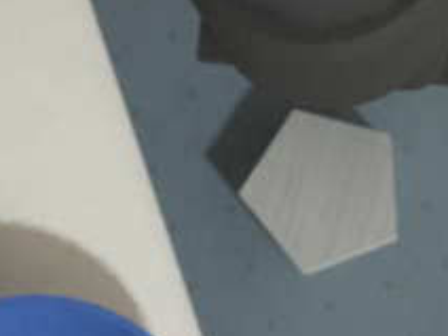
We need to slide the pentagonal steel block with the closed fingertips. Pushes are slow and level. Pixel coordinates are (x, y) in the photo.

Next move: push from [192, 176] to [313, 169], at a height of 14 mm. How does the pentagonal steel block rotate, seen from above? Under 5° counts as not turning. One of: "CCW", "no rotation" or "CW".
CW
